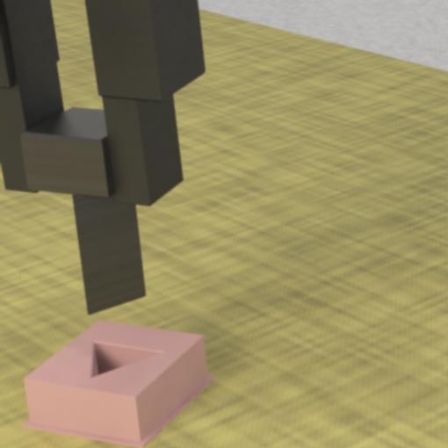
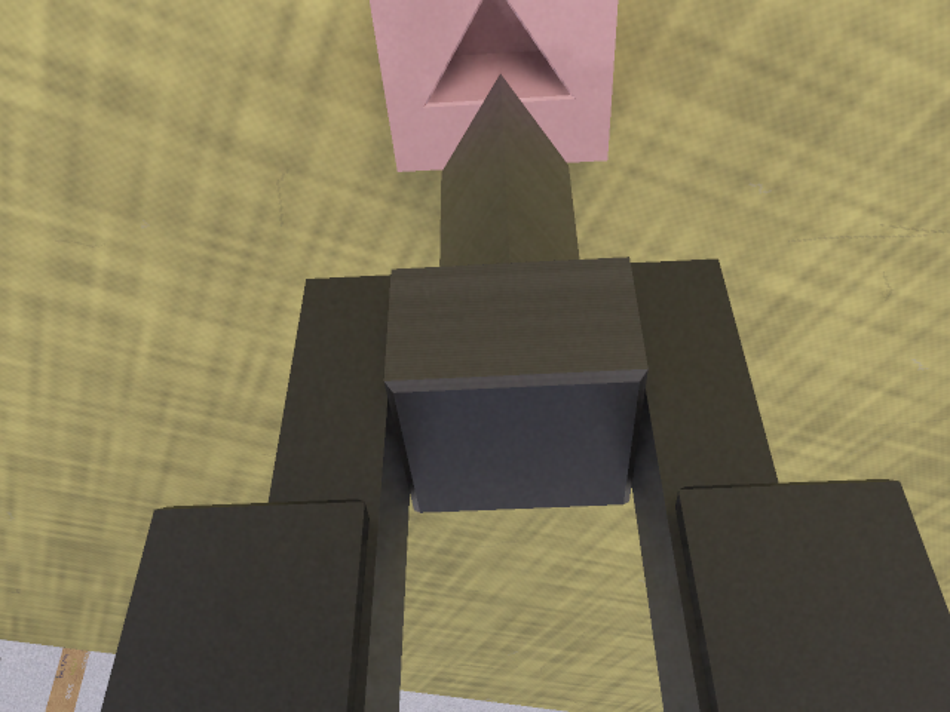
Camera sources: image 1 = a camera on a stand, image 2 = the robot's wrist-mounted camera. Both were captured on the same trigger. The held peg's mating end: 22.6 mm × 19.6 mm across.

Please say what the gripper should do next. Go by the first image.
It's lined up and straight, so guide it straight in.
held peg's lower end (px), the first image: (108, 301)
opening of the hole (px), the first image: (116, 356)
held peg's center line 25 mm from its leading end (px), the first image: (99, 234)
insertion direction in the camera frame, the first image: [0.02, 0.92, 0.40]
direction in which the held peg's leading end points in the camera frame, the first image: [0.03, 0.92, 0.40]
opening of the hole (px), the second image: (497, 64)
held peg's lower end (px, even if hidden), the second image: (503, 136)
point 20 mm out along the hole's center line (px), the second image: (499, 131)
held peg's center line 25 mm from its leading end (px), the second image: (508, 237)
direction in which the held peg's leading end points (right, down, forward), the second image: [-0.01, -0.78, 0.63]
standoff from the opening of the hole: 21.3 mm
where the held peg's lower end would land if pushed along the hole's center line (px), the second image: (500, 65)
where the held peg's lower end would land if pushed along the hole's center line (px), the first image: (114, 355)
